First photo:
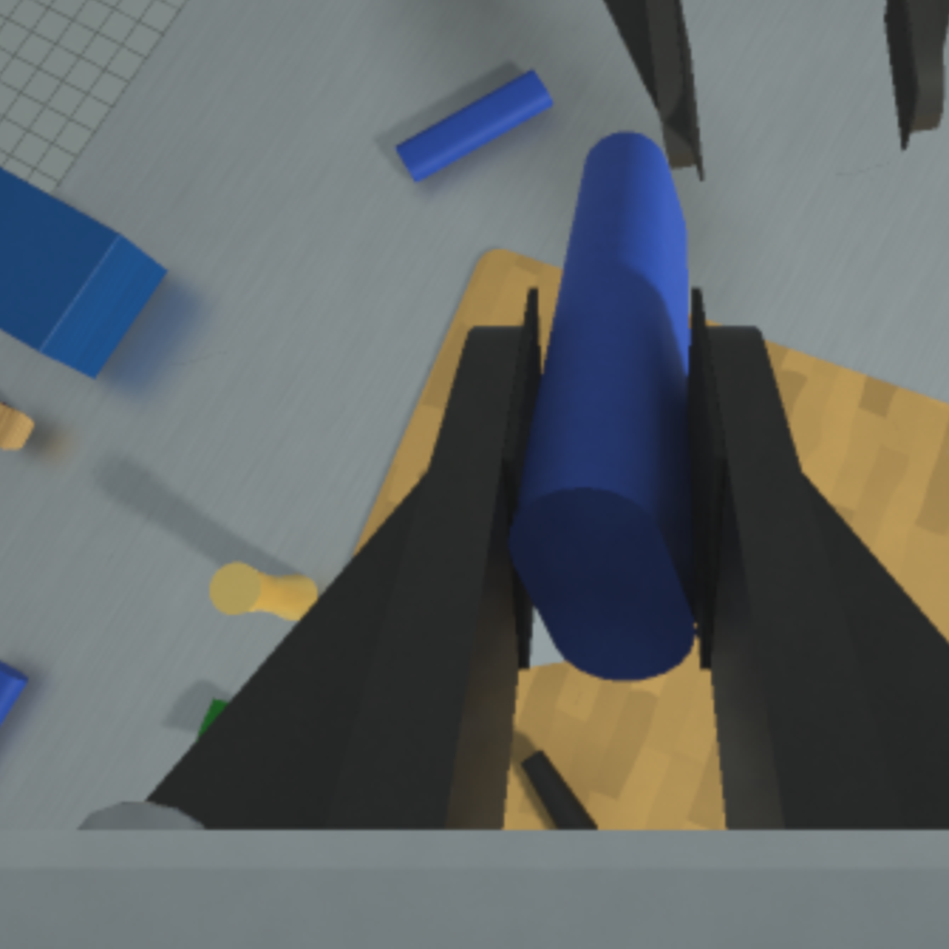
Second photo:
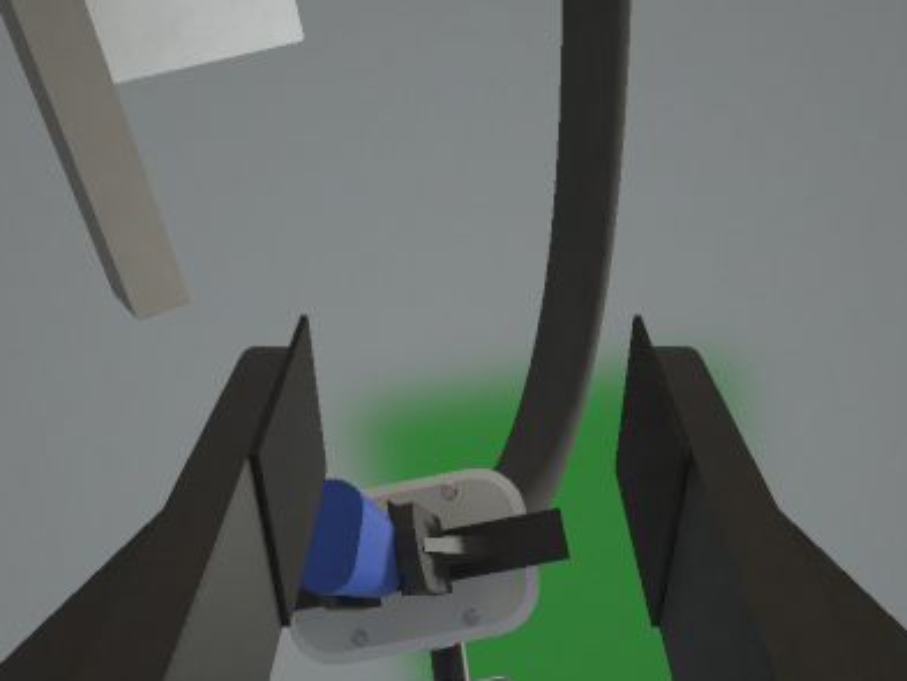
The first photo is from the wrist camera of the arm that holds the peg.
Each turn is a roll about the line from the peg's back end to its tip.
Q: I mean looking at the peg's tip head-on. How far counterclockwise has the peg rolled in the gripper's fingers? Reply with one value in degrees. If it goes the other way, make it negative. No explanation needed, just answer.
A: -18

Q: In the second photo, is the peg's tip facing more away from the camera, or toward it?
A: toward
